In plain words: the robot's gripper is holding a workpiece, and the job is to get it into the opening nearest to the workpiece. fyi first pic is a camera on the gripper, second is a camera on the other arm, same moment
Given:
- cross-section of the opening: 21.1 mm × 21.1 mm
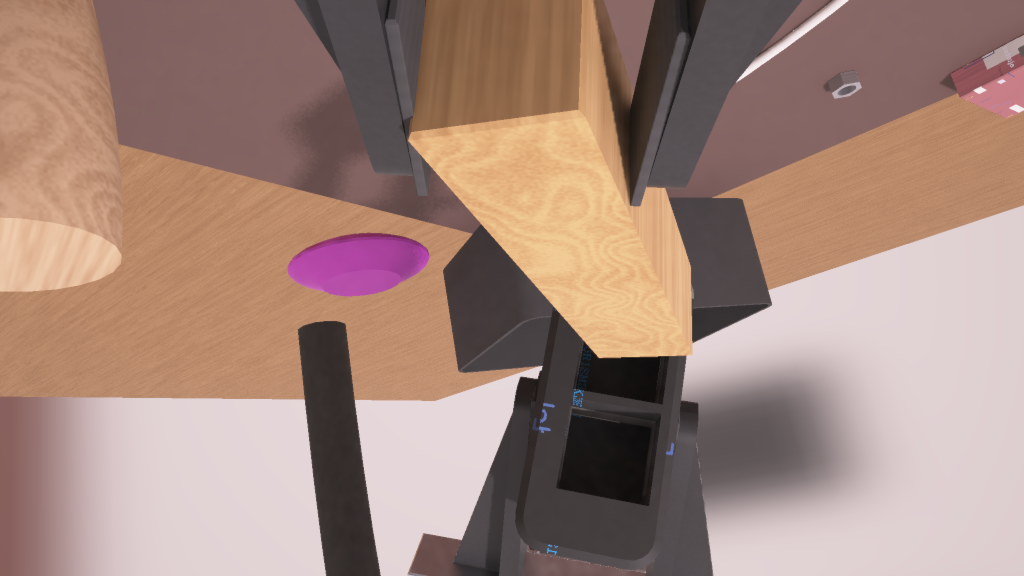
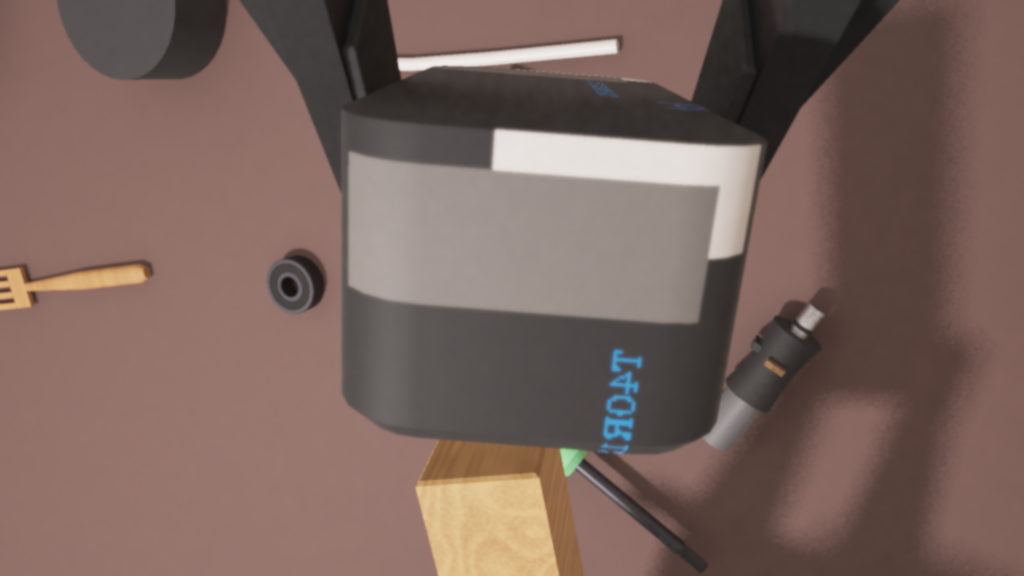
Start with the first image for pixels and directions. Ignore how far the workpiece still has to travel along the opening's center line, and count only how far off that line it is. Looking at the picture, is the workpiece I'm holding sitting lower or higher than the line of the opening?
higher

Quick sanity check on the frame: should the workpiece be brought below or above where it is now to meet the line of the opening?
Below

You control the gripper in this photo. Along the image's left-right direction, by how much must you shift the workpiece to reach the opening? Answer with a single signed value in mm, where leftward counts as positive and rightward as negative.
+2.5 mm

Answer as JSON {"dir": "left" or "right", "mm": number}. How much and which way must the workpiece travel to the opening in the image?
{"dir": "left", "mm": 2.5}

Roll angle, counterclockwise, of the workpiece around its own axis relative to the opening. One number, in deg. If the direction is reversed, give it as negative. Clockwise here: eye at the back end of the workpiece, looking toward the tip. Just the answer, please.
8

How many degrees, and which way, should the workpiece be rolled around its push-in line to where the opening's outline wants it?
8° clockwise.

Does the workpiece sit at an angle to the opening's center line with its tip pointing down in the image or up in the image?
Down
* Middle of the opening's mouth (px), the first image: [624, 353]
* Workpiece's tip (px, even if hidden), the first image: [645, 313]
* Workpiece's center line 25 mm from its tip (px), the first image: [621, 269]
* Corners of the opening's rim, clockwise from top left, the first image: [587, 304], [674, 318], [662, 404], [572, 388]
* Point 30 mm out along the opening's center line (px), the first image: [633, 318]
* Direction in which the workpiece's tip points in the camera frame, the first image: [0.32, 0.33, 0.89]
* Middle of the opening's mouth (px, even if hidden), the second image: [515, 274]
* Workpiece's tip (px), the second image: [487, 445]
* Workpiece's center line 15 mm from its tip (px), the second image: [505, 526]
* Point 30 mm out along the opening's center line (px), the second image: [500, 460]
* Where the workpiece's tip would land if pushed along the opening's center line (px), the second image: [500, 269]
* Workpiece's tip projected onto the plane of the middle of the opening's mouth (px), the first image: [634, 346]
